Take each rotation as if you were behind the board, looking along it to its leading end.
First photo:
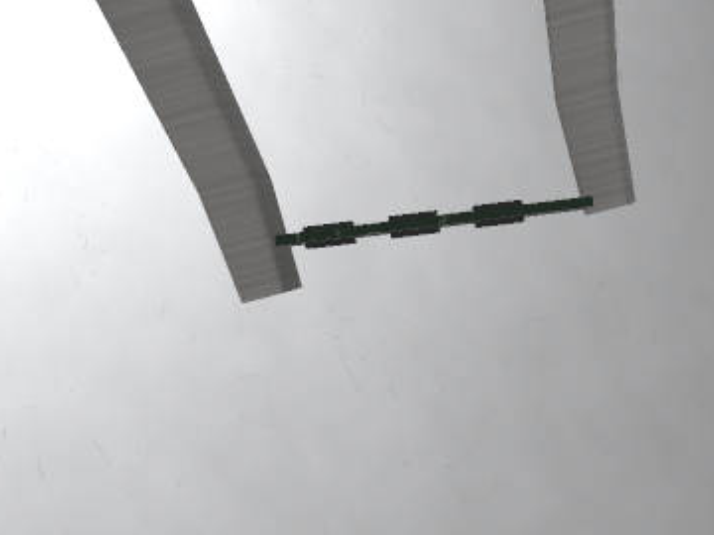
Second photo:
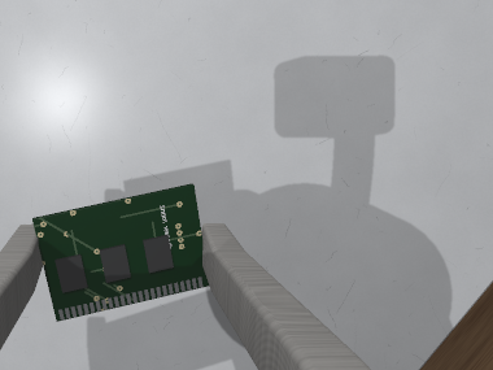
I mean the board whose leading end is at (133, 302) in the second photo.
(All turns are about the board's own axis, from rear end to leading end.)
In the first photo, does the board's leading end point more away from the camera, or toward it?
toward
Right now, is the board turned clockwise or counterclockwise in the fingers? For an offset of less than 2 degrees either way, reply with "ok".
counterclockwise
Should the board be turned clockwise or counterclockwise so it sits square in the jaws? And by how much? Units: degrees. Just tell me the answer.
clockwise, 7 degrees
